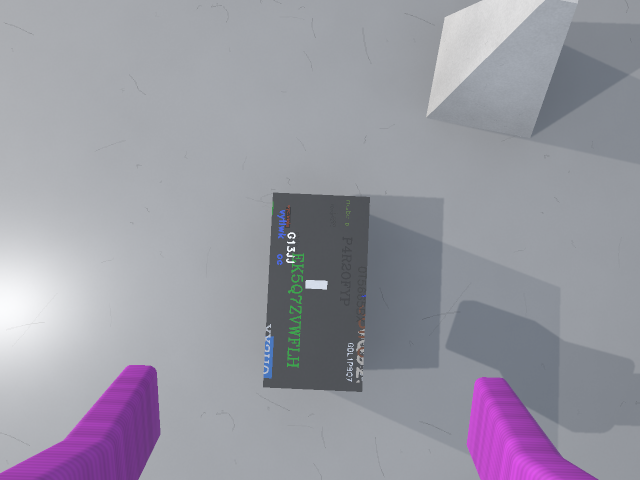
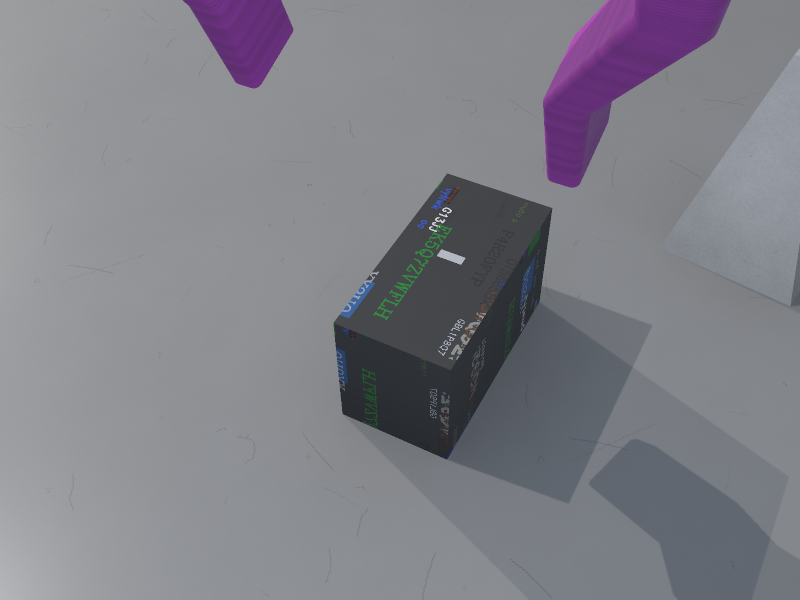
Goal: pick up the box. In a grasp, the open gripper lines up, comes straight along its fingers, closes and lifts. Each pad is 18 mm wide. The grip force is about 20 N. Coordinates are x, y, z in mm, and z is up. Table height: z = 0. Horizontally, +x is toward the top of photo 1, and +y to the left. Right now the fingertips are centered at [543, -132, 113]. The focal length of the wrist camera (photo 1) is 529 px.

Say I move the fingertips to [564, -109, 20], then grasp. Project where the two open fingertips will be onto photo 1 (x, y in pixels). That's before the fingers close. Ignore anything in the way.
[171, 291] and [343, 297]

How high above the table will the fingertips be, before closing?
20 mm

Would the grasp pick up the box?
No.

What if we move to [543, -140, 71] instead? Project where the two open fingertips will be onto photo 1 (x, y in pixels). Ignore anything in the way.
[228, 369] and [457, 377]

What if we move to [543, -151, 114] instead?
[243, 404] and [557, 415]
